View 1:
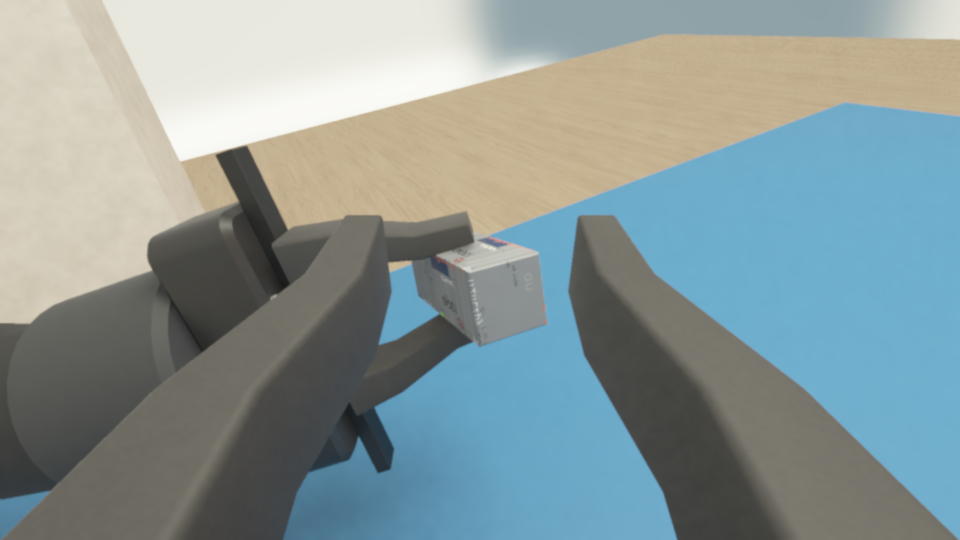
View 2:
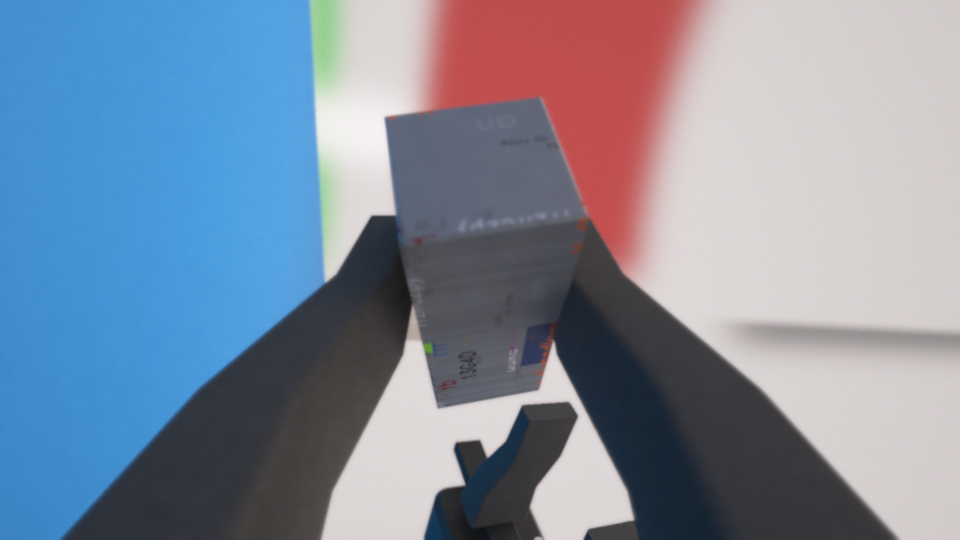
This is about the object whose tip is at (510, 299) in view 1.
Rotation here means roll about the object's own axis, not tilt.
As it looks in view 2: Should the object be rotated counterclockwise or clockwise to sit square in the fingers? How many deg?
clockwise, 11°
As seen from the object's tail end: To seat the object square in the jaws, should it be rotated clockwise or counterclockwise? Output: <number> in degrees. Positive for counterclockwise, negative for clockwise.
-11
